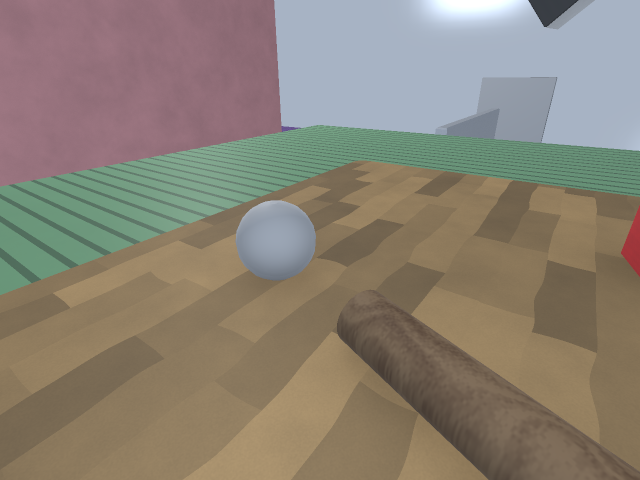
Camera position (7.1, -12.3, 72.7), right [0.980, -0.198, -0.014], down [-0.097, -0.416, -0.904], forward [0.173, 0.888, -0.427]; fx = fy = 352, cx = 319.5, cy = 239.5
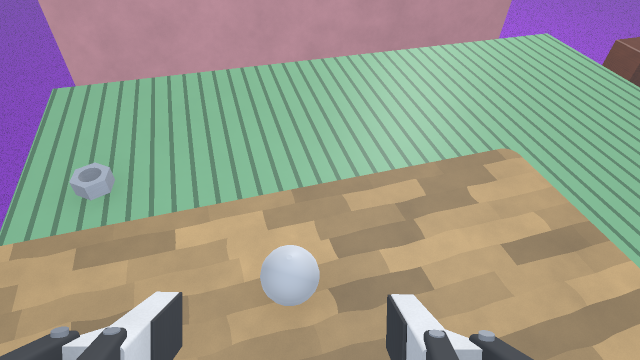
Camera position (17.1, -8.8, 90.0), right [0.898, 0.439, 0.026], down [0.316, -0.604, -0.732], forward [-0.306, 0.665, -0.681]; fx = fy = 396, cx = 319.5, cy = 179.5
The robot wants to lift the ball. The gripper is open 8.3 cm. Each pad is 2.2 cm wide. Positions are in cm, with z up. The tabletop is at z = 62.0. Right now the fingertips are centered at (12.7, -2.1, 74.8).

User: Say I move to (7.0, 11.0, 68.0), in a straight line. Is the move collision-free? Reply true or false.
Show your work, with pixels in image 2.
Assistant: Path of the gripper's tip: (285, 320) to (308, 192)
Height above the table: 12.8 cm to 6.0 cm
Nothing is in the way.
Answer: true

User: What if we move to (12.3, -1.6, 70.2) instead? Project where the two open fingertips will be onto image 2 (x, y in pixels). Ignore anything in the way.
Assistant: (203, 352) and (369, 353)

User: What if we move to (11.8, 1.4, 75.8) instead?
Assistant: (215, 235) and (397, 238)

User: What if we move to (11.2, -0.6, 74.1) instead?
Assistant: (182, 284) and (364, 286)

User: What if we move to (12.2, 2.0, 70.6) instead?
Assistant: (242, 291) and (392, 292)

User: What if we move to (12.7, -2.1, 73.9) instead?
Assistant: (187, 329) and (383, 330)

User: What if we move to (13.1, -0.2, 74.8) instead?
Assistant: (220, 286) and (410, 288)
